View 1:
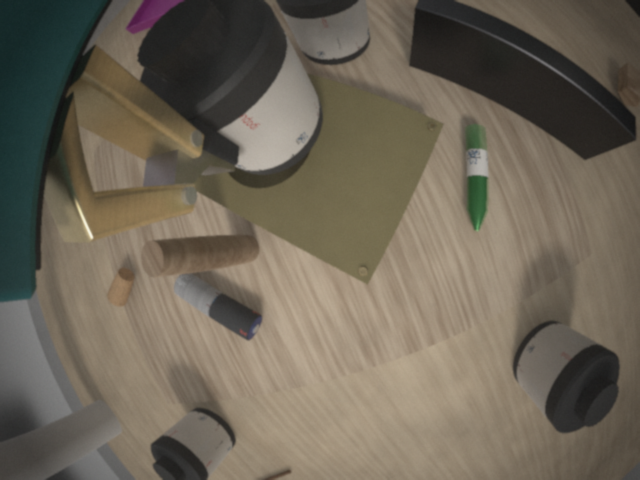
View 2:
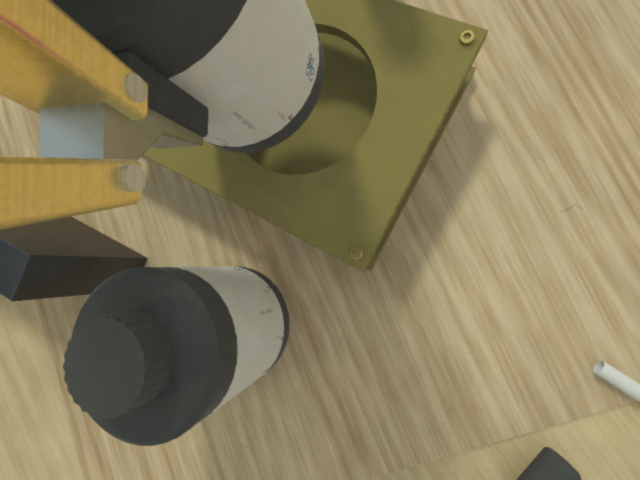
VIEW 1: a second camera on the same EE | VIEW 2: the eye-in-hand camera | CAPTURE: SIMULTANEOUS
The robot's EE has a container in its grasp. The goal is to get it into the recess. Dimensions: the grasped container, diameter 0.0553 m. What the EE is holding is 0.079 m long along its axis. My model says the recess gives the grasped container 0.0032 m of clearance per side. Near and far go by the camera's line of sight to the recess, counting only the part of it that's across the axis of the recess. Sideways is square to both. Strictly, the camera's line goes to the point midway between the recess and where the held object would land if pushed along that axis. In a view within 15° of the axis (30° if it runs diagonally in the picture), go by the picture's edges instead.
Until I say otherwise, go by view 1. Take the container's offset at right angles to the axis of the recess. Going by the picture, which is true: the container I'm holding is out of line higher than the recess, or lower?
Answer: higher

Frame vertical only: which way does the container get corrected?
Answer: Toward the bottom

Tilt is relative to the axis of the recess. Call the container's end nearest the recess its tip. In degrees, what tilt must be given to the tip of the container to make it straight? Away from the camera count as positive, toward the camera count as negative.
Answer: +2°

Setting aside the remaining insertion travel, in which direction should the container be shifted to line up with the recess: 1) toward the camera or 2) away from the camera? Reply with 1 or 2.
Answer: 2
